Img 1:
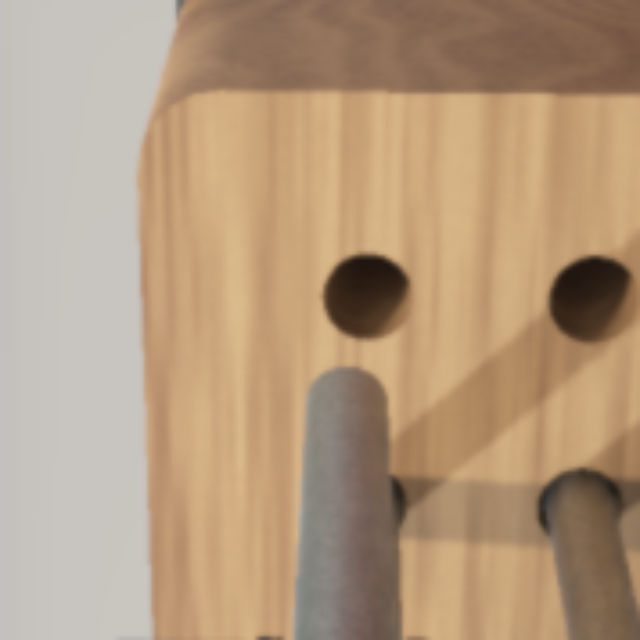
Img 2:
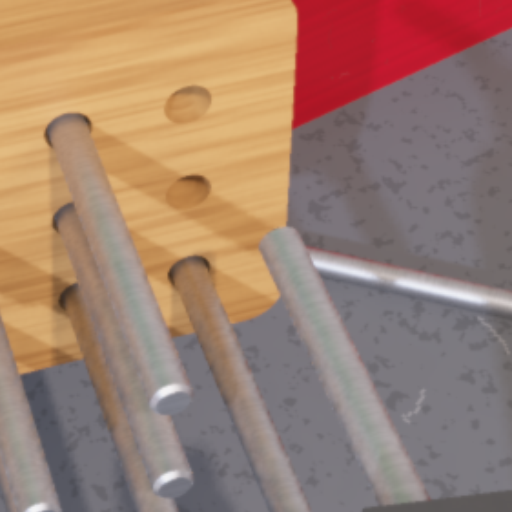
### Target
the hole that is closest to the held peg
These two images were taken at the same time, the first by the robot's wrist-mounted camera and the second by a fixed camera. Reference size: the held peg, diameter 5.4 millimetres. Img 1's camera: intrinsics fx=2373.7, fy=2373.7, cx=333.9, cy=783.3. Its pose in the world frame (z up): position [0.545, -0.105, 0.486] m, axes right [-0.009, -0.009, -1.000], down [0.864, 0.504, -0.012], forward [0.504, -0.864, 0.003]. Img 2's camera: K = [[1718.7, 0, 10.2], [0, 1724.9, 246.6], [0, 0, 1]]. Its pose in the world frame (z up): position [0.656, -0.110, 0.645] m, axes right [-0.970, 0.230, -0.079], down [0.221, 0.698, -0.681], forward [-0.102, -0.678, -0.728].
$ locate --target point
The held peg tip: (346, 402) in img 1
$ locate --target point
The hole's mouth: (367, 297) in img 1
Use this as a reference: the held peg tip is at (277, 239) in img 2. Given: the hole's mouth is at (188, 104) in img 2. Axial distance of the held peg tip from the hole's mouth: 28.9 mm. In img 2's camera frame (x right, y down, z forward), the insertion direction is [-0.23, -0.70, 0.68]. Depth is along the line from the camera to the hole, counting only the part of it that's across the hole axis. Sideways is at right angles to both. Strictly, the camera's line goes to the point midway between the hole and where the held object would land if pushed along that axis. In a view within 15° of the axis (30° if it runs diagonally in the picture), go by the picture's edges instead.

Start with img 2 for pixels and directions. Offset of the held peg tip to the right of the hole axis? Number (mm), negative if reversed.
3.1

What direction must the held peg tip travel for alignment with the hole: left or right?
left
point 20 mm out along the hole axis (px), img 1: (368, 393)
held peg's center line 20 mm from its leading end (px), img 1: (345, 530)
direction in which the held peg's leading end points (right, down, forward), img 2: [-0.23, -0.70, 0.68]
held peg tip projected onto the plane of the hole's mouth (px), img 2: (207, 92)
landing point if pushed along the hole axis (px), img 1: (348, 261)
